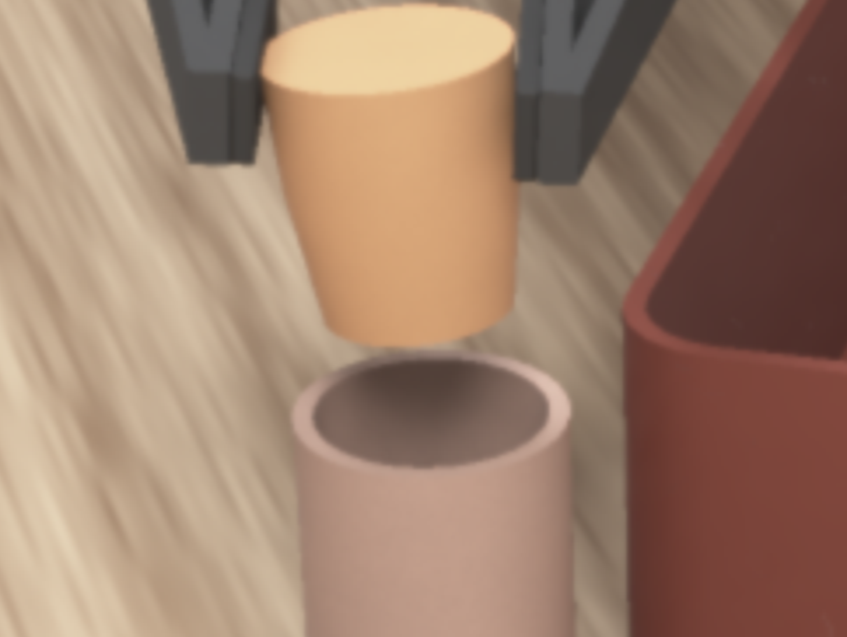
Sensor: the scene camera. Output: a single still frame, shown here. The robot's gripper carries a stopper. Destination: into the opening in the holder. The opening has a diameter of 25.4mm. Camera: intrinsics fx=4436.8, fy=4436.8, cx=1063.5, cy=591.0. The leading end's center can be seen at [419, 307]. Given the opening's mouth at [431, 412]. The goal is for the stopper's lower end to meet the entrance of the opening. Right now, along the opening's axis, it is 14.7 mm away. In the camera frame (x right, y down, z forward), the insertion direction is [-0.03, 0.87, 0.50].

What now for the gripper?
Tilt the stopper's rear end 5° right and 4° toward the camera, pivoting on its leading end. Move the stopper 1 mm right and 4 mm away from the camera. Then guide it straight in.
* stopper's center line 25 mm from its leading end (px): [389, 83]
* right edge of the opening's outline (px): [550, 407]
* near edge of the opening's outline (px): [434, 468]
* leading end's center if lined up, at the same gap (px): [426, 289]
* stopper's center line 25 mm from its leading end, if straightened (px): [409, 88]
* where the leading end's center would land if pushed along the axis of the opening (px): [424, 431]
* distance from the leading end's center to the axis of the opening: 4 mm
